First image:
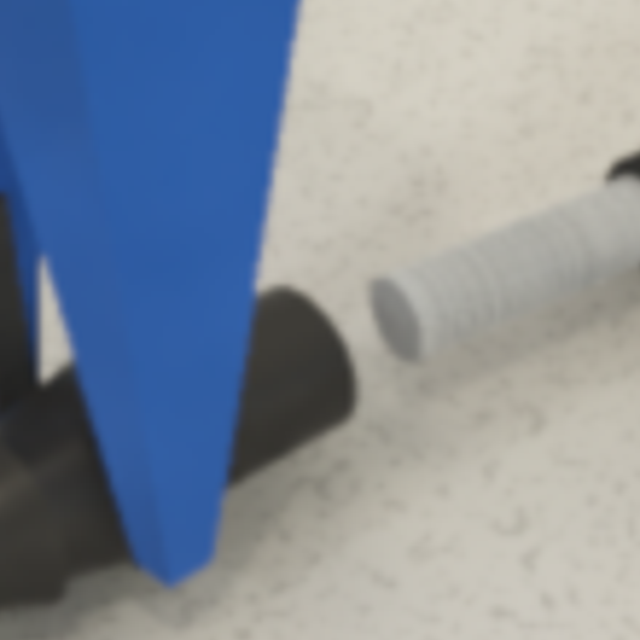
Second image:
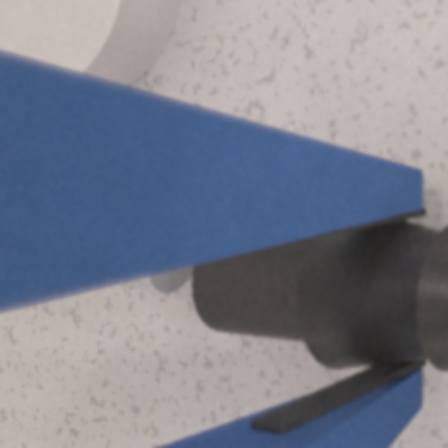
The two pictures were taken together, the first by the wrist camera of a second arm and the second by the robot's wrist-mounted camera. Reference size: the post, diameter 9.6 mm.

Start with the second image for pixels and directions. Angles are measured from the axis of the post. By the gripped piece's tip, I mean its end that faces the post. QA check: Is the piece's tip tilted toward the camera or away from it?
The tip is tilted 3° away from the camera.

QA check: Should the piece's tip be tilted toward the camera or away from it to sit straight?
The tip should be tilted 3° toward the camera.

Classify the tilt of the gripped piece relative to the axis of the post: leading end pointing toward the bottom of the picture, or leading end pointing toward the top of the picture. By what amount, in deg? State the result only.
Down, 7°

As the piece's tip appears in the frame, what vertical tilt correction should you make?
Tip tilted up

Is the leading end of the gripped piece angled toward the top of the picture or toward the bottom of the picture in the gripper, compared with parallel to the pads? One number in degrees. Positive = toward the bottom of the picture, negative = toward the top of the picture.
0

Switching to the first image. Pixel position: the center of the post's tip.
[395, 320]

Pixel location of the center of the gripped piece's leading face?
[307, 355]

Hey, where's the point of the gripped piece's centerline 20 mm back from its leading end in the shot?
[147, 440]

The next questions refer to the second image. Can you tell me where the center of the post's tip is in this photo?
[174, 260]

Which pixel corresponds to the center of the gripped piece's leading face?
[230, 276]

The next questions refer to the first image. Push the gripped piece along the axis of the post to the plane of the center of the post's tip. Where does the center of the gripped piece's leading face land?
[395, 318]

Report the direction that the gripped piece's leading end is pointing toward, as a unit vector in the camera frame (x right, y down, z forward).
[0.70, -0.41, 0.59]

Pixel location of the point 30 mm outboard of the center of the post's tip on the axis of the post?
[137, 429]

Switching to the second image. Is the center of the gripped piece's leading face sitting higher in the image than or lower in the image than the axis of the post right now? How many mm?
Lower, 0.1 mm

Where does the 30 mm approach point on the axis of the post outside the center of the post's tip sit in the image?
[344, 305]

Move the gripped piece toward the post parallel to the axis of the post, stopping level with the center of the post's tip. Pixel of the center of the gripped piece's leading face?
[173, 261]

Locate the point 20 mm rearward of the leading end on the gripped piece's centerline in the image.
[348, 286]

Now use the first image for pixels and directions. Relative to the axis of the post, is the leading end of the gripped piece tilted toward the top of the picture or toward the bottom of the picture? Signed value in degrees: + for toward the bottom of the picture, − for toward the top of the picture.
-4

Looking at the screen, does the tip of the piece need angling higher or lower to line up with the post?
Lower
